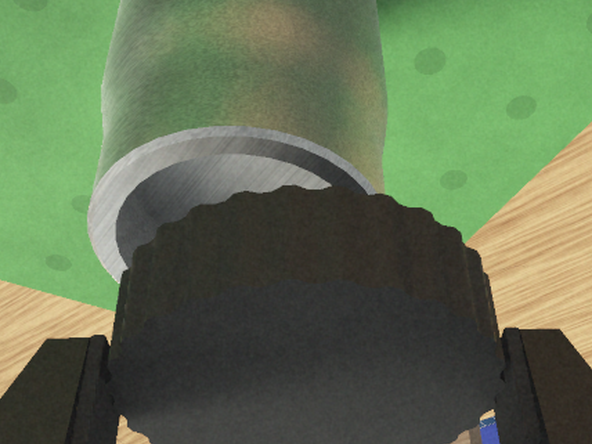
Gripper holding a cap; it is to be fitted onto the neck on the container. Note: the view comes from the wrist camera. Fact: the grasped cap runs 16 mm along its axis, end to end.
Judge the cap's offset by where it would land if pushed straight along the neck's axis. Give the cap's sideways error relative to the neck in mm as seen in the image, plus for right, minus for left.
+11.7 mm

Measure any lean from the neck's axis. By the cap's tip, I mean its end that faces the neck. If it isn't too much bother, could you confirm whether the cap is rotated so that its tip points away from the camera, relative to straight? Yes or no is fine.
No

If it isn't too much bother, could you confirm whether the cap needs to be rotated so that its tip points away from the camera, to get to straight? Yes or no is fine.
Yes

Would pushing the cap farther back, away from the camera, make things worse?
No

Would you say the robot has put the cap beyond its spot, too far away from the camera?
No

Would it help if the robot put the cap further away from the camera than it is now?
Yes
